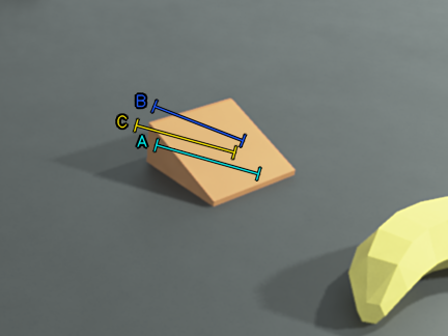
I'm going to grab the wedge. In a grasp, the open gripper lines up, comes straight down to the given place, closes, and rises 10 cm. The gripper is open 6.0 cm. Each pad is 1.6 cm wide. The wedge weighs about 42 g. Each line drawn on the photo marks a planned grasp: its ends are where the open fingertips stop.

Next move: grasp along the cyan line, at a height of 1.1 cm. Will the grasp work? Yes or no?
No
